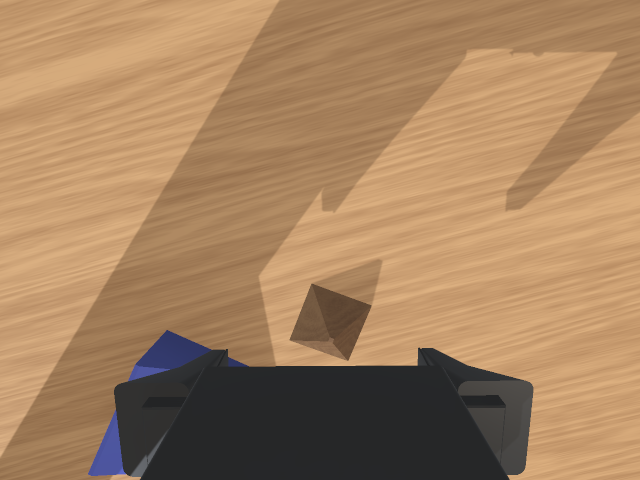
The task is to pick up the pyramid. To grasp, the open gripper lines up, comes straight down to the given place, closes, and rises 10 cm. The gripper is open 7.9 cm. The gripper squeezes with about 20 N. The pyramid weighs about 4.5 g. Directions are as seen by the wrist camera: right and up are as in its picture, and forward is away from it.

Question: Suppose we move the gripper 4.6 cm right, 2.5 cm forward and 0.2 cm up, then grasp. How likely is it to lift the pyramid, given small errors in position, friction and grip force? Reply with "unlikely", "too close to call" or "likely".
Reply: unlikely

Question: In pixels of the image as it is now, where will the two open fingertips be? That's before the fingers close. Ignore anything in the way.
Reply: (336, 339) and (501, 338)
